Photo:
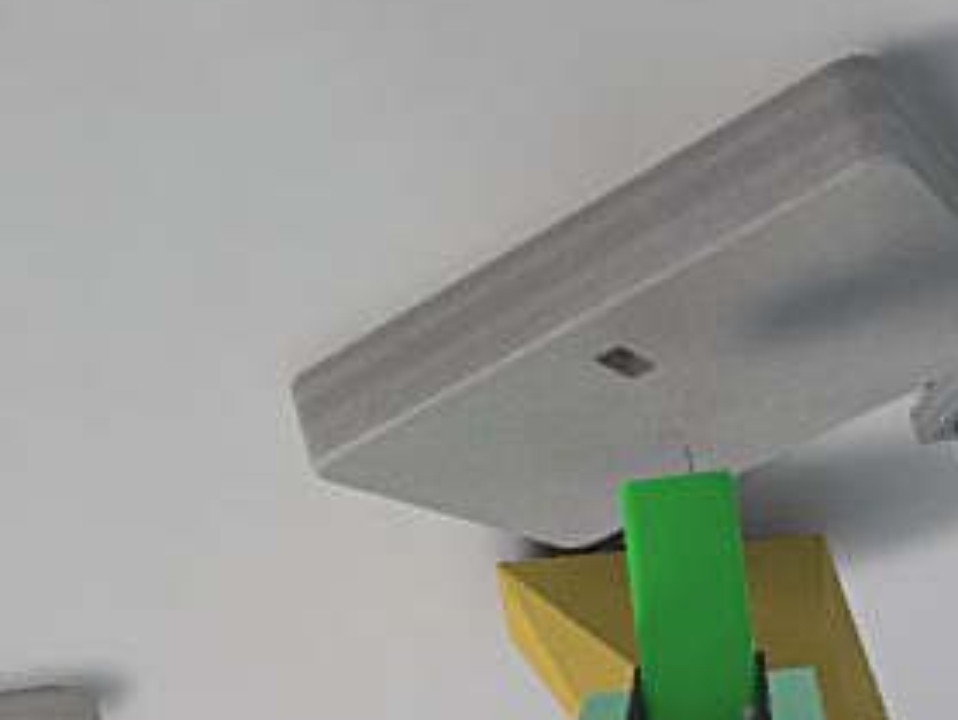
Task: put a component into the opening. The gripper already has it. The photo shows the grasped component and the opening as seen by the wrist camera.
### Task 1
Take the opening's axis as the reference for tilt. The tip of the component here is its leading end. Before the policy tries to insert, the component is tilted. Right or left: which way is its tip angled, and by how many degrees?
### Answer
Right, 10 degrees
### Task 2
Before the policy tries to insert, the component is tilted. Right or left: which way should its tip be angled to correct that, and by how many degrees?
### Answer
Left, 10 degrees
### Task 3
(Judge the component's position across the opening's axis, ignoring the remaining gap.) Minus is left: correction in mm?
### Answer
-2.4 mm
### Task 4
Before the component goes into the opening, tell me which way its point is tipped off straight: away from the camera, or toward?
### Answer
Toward
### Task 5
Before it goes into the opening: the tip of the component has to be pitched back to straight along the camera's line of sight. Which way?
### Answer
Away from the lens
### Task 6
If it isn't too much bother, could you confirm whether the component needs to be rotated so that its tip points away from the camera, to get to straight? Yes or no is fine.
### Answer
Yes
